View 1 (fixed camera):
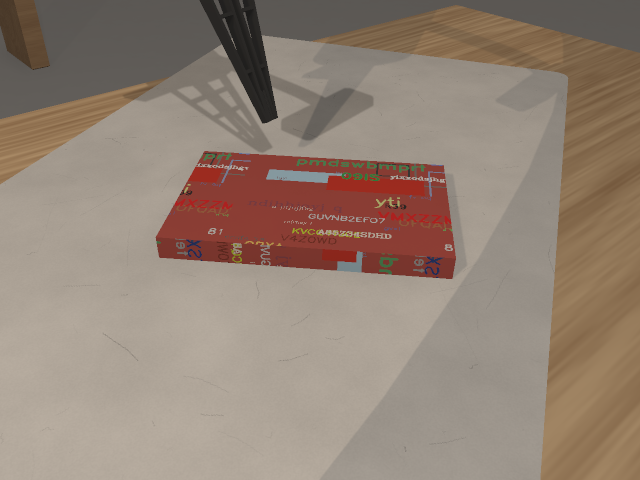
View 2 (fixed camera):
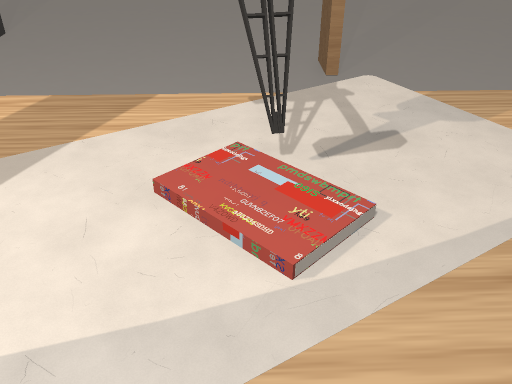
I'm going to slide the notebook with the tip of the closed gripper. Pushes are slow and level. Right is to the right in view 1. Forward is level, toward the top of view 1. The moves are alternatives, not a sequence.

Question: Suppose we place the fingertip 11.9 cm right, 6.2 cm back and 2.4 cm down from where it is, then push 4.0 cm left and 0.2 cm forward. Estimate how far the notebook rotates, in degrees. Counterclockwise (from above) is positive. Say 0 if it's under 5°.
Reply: 0

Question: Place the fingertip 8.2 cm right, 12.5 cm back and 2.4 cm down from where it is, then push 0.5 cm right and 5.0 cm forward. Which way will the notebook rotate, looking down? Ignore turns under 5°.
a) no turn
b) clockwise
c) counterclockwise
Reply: c

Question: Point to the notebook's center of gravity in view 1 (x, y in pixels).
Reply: [313, 207]

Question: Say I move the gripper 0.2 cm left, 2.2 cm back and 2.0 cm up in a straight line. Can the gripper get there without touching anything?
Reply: Yes

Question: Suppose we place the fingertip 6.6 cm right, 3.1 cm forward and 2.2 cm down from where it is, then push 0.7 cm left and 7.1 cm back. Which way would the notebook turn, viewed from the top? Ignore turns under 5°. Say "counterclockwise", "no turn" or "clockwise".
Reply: clockwise

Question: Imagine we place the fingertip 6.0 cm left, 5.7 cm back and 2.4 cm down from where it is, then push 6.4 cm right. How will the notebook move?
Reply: It slides along with almost no turn.

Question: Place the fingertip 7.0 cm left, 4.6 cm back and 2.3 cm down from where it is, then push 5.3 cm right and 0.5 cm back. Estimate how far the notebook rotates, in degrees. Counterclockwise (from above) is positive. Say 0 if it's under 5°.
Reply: 0
